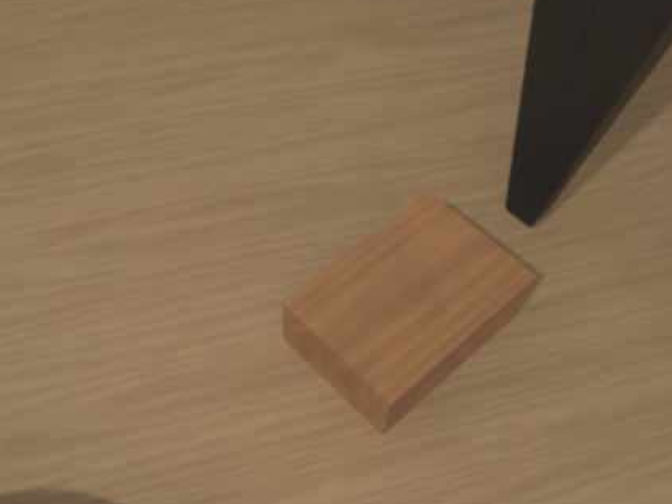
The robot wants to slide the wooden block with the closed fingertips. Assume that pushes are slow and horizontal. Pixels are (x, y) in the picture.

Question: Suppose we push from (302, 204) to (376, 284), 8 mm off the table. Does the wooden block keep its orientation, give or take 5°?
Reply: Yes.
